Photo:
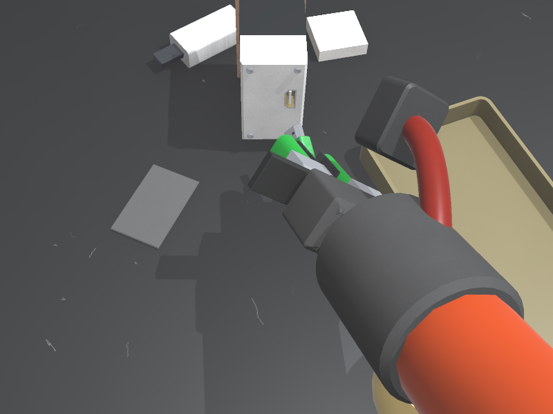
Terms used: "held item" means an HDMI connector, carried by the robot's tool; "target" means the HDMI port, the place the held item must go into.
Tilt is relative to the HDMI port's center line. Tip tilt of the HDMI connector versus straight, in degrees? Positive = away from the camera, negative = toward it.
-16.5°
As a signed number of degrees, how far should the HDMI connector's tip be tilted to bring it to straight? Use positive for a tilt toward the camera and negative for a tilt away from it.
-16.5°
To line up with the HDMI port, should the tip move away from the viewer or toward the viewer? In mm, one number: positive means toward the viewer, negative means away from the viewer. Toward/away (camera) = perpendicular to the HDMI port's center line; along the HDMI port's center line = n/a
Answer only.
2
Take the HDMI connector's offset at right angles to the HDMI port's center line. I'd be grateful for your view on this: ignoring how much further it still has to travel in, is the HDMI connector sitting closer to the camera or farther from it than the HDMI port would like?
farther
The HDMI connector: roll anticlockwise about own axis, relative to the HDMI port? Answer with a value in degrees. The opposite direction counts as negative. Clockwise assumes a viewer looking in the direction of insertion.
-30.4
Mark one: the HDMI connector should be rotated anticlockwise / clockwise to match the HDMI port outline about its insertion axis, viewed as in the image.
anticlockwise
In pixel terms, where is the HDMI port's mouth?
(290, 98)
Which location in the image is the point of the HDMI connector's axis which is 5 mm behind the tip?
(293, 136)
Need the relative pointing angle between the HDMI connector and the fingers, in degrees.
40.6
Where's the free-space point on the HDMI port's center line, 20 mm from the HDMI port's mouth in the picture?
(291, 125)
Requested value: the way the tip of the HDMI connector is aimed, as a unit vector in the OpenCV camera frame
[-0.24, -0.93, 0.27]
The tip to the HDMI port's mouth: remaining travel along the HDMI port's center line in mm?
21 mm
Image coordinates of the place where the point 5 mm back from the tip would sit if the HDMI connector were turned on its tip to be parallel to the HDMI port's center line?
(291, 135)
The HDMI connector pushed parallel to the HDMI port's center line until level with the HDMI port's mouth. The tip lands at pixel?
(290, 101)
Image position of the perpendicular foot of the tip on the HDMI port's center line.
(291, 126)
